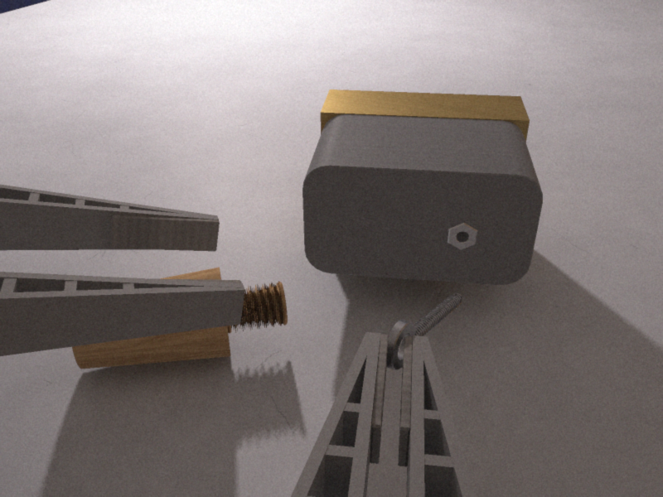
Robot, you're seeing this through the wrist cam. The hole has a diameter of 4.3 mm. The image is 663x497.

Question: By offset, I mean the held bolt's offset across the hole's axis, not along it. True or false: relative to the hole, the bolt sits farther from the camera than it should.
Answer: False

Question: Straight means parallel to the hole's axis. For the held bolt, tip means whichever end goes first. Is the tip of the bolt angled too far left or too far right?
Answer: Too far right

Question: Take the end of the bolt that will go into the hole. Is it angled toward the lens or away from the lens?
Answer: Away from the lens

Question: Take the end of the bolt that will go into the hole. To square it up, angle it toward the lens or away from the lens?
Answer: Toward the lens

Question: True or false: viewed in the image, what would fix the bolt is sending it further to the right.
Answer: True

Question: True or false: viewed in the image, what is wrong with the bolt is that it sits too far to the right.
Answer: False
